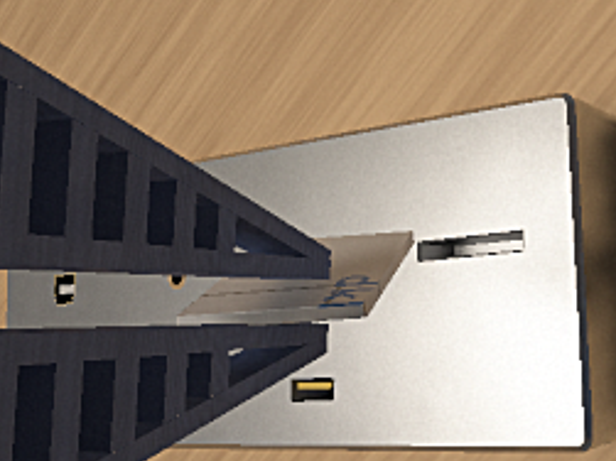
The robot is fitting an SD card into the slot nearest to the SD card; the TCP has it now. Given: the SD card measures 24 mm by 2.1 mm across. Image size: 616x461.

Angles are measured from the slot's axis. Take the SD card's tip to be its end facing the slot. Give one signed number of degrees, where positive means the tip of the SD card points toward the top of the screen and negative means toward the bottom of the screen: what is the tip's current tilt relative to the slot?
19
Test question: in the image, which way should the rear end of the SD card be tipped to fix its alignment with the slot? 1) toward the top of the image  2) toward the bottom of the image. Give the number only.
1
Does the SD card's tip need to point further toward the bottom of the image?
Yes
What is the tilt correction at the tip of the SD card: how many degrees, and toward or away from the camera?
28° toward the camera
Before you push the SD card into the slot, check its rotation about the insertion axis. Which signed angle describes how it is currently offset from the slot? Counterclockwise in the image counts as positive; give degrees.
-4°
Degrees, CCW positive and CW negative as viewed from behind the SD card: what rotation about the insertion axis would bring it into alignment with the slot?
4°
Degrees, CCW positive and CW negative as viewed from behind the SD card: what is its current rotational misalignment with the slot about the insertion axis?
-4°
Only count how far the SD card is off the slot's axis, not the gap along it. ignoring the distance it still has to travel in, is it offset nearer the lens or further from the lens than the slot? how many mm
nearer the lens, 3.7 mm
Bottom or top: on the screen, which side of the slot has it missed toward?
bottom
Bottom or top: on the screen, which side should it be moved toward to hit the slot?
top
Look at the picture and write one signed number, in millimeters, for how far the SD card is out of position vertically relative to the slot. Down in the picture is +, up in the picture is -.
+1.6 mm
